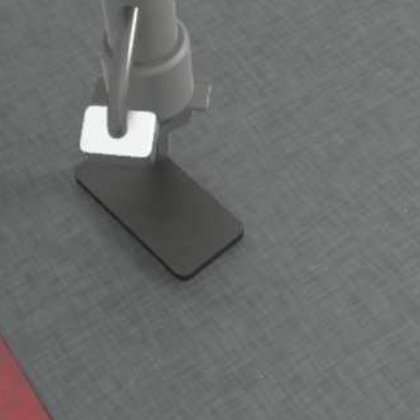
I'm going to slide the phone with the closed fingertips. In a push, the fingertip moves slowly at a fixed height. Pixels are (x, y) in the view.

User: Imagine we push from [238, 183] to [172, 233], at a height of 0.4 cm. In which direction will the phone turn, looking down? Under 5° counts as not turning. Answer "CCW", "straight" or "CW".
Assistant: CW
